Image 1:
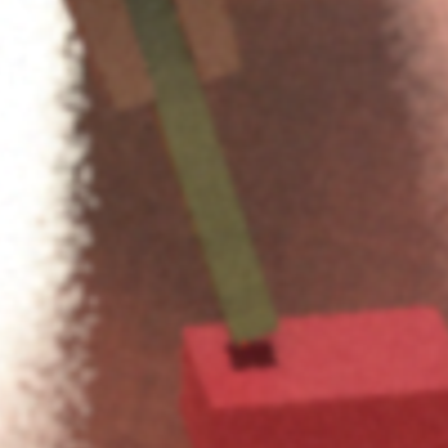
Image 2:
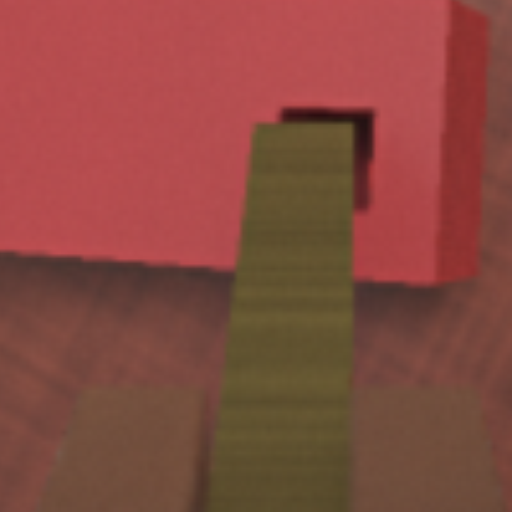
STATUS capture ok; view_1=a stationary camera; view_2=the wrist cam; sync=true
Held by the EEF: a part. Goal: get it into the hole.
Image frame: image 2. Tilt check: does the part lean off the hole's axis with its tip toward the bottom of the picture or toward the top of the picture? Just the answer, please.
Up
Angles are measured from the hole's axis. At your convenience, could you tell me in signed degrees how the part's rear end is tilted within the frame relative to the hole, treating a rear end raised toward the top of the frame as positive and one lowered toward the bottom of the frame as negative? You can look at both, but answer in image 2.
-27°
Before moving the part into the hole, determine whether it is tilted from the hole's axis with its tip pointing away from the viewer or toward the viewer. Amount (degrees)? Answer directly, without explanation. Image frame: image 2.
16° away
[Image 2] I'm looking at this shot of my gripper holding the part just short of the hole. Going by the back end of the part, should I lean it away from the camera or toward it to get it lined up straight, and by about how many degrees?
Away from the camera, 16°
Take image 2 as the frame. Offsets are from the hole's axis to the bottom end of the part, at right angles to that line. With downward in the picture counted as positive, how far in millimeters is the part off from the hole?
+1.0 mm
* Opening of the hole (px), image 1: (251,354)
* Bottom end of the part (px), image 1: (254,332)
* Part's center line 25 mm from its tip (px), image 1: (216,219)
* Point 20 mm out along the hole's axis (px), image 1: (256,276)
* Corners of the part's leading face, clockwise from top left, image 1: (228,336), (272,321), (280,329), (235,344)
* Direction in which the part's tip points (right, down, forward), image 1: [0.33, 0.94, 0.09]
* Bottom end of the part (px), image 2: (303,167)
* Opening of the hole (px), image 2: (323,158)
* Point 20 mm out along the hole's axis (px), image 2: (263,154)
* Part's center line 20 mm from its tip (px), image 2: (297,276)
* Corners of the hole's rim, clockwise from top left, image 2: (280,106), (374,111), (368,212), (273,205)
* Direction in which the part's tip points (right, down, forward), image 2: [0.00, -0.27, 0.96]
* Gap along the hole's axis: 4.9 mm
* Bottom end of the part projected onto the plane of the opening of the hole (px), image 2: (317,168)
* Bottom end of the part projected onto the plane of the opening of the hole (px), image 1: (252,351)
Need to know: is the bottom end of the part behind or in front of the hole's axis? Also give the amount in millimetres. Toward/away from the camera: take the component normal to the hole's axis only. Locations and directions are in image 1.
1.1 mm behind
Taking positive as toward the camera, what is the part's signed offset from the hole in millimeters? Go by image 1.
-1.1 mm
